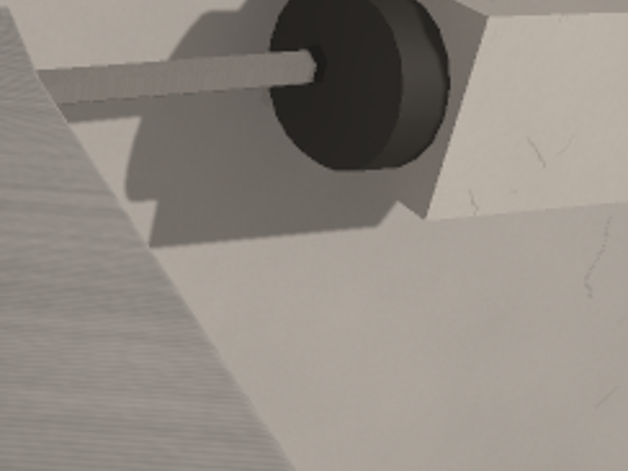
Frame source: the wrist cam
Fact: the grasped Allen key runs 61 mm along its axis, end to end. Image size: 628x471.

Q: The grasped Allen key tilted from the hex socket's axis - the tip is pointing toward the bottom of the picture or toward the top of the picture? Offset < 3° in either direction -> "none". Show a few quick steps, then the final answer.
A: Tip at (305, 67)
30 mm back along its center line: (86, 84)
If it were straight, that would be at (79, 77)
The difference has a component of 7.2 px toward the bottom of the picture
At about 8.98 px/mm, that's 7.2 / 8.98 = 0.8 mm
Its back end leans asin(0.8 / 30) = 2° that way, so its tip points toward the top of the picture
Answer: none
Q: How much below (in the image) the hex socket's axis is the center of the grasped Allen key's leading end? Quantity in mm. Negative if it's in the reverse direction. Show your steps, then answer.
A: Tip at (305, 67), hex socket at (310, 63)
Gap along the axis ≈ 2.9 mm
Pushed straight in, it lands at (325, 66)
Its miss has a component of 3.0 px toward the bottom of the picture
Scale that way ≈ 8.25 px/mm
Offset = 3.0 / 8.25 = 0.4 mm
Answer: 0.4
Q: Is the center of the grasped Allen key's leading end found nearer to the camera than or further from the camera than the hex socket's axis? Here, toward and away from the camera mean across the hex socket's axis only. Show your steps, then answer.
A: Tip at (305, 67), hex socket at (310, 63)
Gap along the axis ≈ 2.9 mm
Pushed straight in, it lands at (325, 66)
Its miss has a component of 14.5 px nearer to the camera
Scale that way ≈ 5.41 px/mm
Offset = 14.5 / 5.41 = 2.7 mm
Answer: Nearer
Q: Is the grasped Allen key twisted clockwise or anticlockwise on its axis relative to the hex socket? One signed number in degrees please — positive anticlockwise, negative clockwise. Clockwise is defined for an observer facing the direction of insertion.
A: 0
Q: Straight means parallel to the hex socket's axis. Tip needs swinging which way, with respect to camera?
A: Toward the camera.
